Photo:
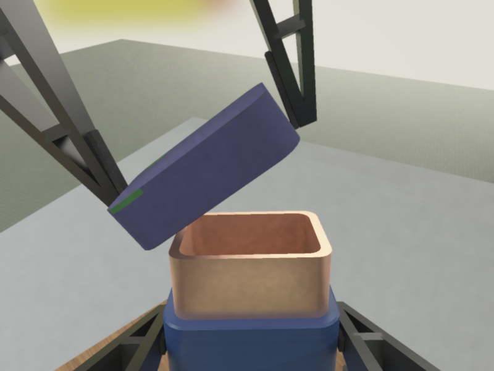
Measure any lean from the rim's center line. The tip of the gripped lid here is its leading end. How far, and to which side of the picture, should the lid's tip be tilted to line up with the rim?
35° to the left

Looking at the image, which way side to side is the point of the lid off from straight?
Right

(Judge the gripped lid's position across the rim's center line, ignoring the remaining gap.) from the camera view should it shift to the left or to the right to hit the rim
to the right

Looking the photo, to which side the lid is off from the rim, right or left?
Left

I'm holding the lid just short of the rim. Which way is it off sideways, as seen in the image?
Left.
